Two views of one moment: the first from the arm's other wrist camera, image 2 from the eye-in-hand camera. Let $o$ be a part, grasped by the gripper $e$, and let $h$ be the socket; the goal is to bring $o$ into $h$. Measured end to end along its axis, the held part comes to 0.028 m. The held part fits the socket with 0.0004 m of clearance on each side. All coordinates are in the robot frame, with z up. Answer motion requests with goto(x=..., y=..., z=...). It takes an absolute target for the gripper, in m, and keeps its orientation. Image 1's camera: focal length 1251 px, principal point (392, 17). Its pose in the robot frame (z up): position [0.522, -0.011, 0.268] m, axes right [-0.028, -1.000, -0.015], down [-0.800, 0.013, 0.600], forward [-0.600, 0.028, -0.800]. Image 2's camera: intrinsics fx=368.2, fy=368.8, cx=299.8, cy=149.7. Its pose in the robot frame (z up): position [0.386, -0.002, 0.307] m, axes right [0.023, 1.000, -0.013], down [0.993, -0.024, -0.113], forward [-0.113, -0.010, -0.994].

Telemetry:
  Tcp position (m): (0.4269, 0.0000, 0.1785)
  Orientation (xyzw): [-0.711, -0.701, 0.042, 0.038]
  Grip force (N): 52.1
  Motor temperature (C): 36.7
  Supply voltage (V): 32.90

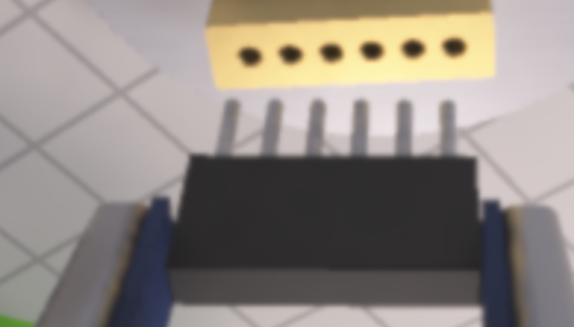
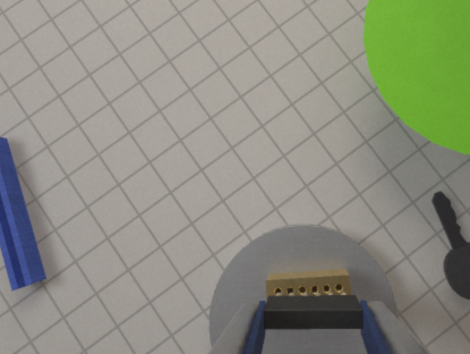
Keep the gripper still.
goto(x=0.4269, y=0.0000, z=0.1785)
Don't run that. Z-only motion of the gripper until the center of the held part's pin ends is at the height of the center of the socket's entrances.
goto(x=0.4269, y=0.0000, z=0.1690)
